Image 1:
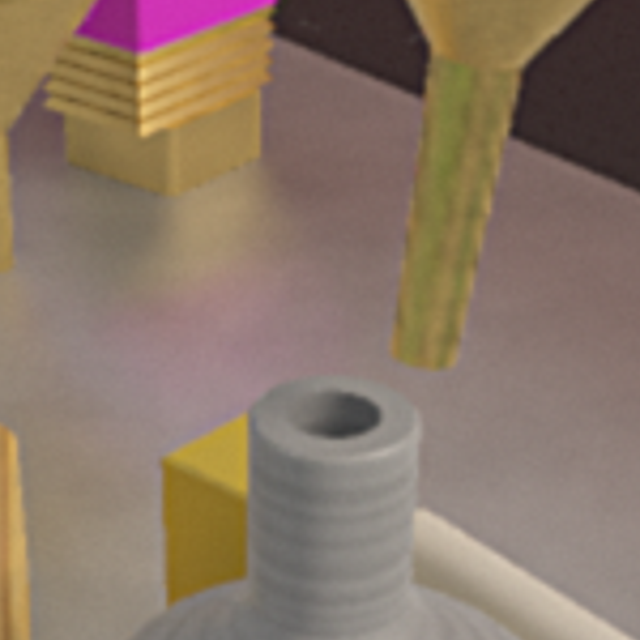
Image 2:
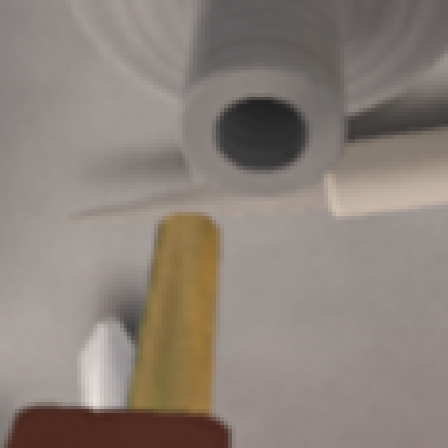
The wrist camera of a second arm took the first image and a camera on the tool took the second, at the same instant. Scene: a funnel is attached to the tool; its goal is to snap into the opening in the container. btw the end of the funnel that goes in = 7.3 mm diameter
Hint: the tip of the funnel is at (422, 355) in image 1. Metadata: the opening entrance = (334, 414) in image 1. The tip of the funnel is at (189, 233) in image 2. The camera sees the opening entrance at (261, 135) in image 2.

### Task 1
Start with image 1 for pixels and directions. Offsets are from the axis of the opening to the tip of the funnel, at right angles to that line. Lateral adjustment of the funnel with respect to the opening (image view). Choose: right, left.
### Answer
Left
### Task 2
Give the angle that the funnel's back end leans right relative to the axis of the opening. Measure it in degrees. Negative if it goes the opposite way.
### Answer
6.5
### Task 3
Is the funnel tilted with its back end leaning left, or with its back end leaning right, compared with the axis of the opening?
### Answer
right
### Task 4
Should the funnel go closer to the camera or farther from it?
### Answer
Farther
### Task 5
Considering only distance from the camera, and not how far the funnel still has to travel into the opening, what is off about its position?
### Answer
It is too close to the camera
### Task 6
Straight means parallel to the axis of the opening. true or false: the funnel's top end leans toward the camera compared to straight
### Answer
false
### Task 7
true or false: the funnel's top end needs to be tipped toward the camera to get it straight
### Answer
true
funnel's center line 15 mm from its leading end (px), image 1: (453, 188)
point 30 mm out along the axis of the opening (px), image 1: (343, 85)
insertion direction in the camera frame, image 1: [-0.03, 0.79, 0.61]
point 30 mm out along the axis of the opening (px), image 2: (246, 391)
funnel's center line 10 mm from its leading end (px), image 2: (178, 326)
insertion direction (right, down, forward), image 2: [0.01, -0.54, 0.84]
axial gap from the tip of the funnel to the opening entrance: 7.6 mm
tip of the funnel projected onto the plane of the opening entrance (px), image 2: (196, 178)
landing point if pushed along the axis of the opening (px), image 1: (418, 432)
